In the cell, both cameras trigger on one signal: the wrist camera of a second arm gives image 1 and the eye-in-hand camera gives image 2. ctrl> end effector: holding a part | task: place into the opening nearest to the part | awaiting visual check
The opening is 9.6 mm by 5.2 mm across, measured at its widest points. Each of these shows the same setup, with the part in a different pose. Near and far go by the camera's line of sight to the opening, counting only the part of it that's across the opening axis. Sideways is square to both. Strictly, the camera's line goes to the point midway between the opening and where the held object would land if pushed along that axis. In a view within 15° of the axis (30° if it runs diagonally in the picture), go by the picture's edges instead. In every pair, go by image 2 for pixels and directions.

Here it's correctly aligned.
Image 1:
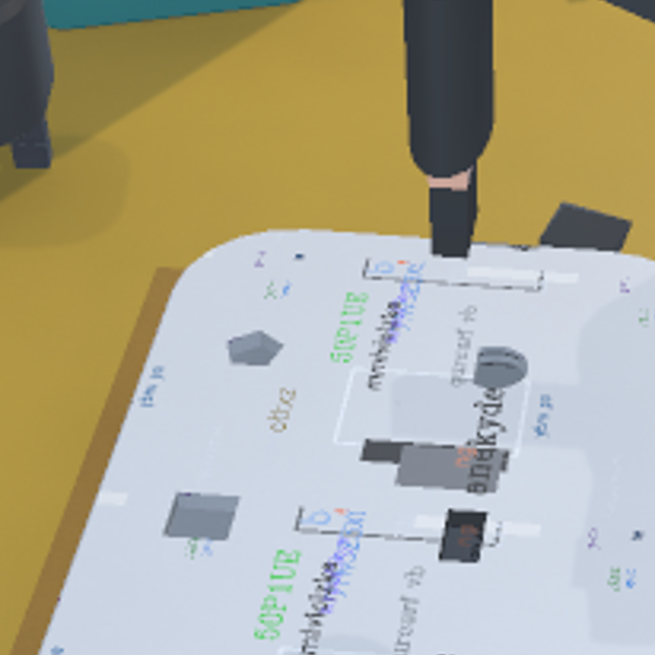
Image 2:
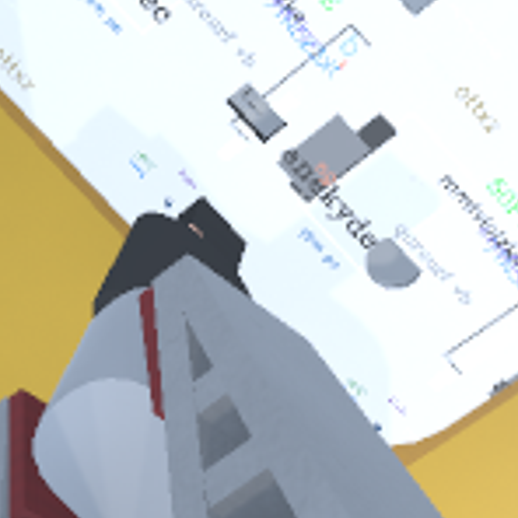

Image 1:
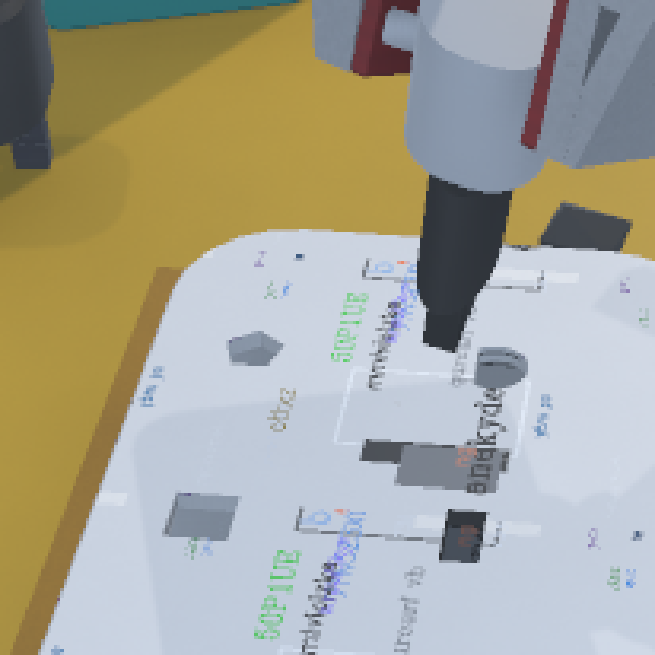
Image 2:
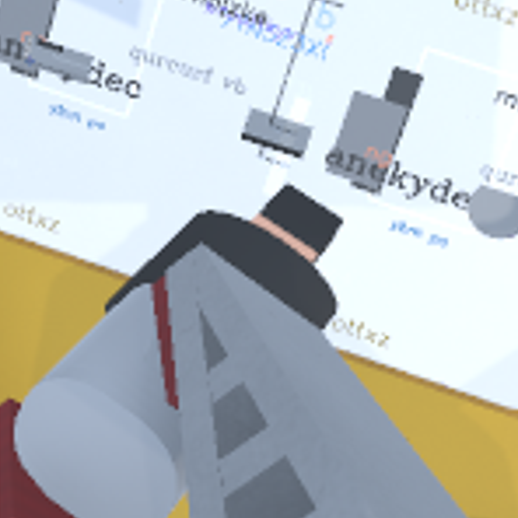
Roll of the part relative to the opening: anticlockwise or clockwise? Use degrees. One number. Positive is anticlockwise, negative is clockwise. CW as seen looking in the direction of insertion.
-9

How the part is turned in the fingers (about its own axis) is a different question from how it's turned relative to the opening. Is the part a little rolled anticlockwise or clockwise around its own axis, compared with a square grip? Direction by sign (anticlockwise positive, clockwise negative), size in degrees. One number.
21

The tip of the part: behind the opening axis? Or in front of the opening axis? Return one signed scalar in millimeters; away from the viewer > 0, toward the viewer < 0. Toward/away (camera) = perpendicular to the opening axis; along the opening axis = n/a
-1.6

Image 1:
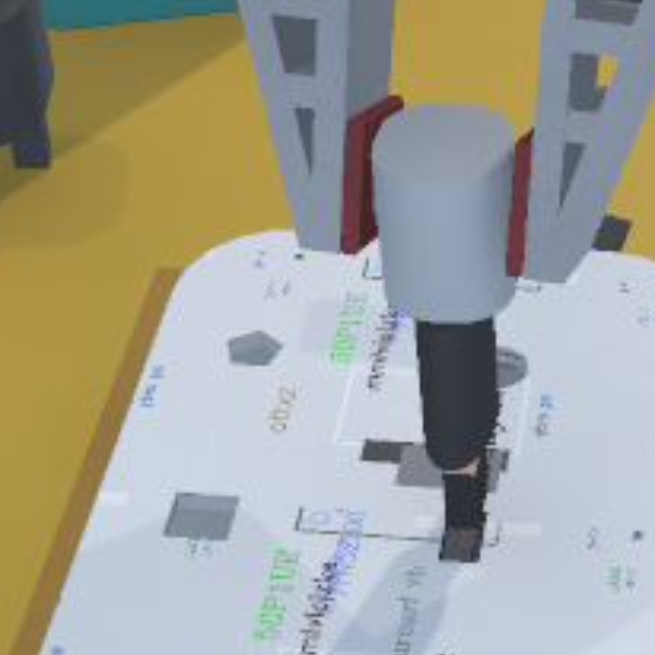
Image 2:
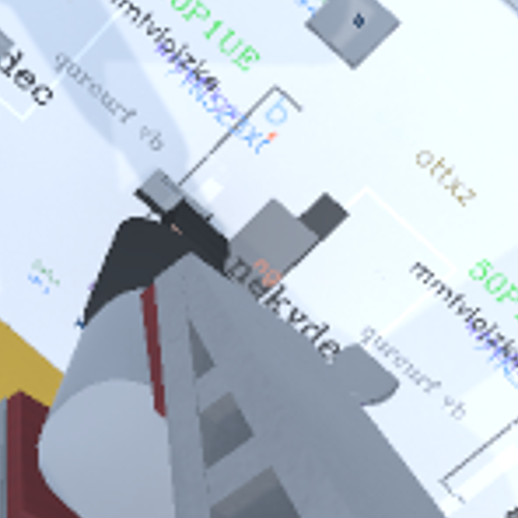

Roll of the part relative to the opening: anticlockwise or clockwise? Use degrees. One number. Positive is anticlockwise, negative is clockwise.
-2

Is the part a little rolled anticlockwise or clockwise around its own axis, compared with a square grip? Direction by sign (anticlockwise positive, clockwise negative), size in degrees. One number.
4

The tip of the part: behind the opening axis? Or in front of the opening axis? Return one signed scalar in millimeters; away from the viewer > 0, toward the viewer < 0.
1.5
